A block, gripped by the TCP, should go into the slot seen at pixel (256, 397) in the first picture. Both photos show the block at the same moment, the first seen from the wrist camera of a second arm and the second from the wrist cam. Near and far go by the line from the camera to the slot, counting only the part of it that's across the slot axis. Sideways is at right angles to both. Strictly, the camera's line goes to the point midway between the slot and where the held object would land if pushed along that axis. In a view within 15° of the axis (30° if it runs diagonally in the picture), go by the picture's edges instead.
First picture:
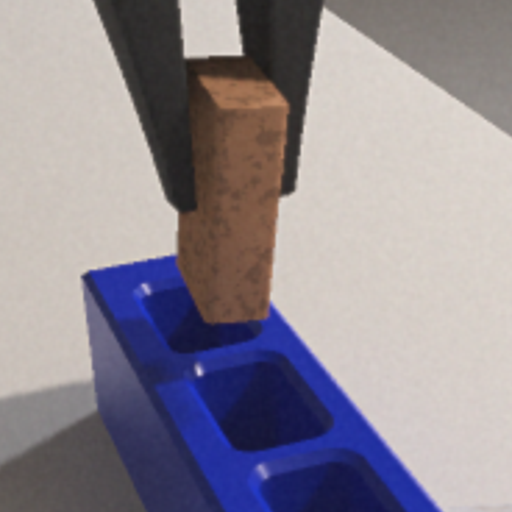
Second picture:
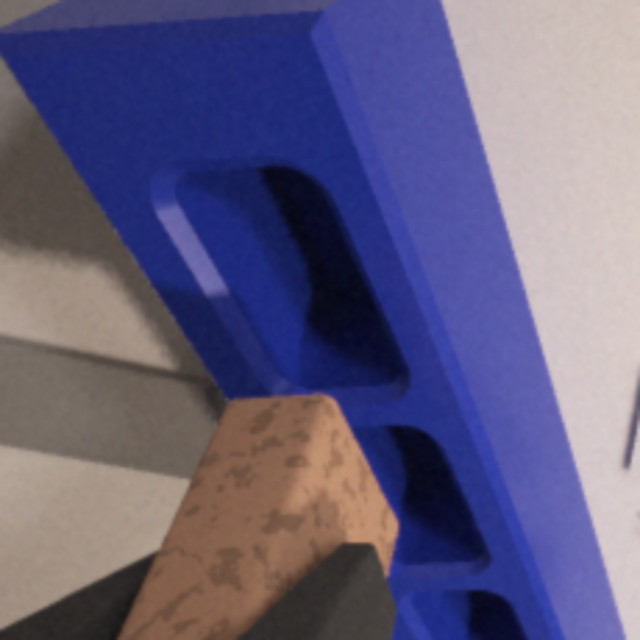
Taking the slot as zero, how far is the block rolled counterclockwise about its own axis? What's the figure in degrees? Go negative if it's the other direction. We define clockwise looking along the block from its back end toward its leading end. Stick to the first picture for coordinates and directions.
-3
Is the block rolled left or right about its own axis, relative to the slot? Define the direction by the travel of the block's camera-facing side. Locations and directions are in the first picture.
left
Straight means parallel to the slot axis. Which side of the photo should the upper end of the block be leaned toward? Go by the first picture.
The left.
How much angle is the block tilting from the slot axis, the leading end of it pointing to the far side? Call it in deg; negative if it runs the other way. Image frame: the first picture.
2
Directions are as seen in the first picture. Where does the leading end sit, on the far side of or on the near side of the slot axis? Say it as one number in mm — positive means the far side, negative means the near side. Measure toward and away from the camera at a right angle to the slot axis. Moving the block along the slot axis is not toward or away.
22
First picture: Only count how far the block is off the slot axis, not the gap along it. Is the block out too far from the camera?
Yes
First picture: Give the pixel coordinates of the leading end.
[220, 289]
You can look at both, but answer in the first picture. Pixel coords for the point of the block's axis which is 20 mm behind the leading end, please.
[226, 206]
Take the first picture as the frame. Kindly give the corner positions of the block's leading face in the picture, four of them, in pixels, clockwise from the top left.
[174, 260], [234, 256], [270, 319], [205, 325]
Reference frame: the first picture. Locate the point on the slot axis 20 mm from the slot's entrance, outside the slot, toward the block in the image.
[252, 314]
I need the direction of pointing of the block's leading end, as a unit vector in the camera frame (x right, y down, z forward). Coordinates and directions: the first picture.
[-0.06, 0.83, 0.55]
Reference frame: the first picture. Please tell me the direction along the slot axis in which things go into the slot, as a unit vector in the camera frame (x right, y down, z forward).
[0.05, 0.85, 0.53]
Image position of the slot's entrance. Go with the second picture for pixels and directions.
[403, 508]
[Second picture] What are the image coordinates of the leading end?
[320, 471]
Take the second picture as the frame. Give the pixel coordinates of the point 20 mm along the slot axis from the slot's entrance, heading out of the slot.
[368, 594]
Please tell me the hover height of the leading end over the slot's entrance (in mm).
15 mm
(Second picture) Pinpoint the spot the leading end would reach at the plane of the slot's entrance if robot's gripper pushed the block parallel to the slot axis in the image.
[354, 408]
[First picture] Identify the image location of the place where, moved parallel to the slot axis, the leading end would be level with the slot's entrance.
[224, 348]
